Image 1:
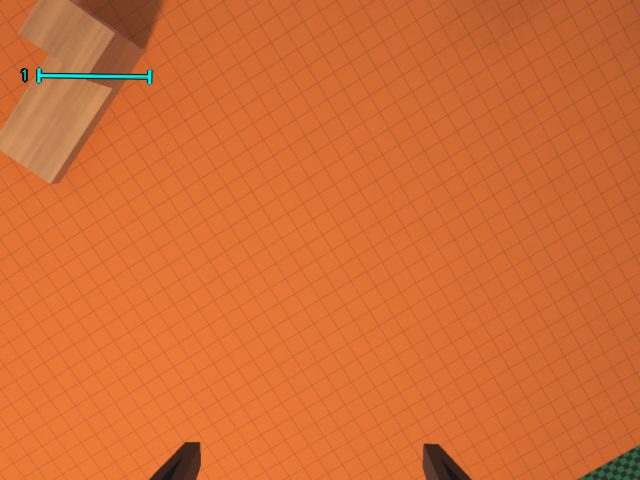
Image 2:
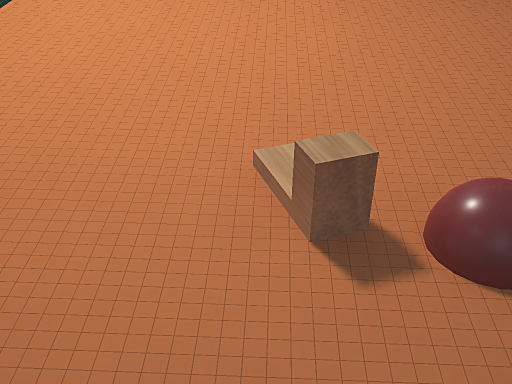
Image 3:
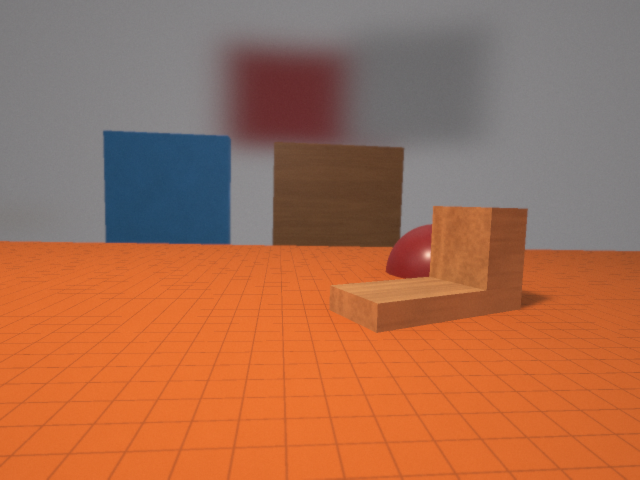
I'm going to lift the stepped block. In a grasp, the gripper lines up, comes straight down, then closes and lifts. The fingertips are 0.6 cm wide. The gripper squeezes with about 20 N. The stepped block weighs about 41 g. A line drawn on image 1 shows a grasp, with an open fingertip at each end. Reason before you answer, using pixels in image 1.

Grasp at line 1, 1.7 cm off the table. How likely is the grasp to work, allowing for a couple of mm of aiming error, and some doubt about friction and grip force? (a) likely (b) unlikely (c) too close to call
Open fingertips: [38, 75] and [149, 77]
Way in: clear.
The fingers overlap it by 3.1 cm from their tips.
They meet a corner or a slope.
That's too steep for friction to hold.
Answer: b
